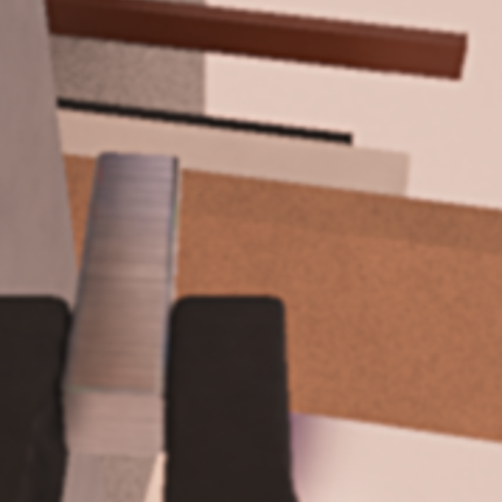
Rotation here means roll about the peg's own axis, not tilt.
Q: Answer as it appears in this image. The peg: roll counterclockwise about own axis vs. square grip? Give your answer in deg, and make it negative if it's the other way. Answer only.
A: -4

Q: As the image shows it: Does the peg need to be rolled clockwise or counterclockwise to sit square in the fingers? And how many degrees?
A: 4° counterclockwise
